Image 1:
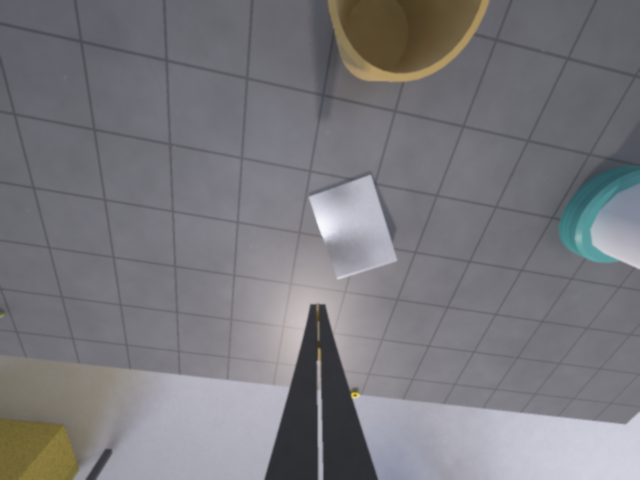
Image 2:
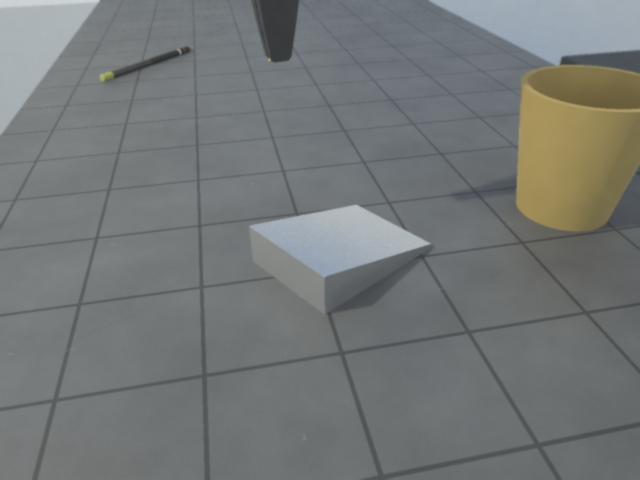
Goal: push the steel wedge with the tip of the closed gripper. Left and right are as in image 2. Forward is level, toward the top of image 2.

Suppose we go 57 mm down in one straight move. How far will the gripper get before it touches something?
All the way
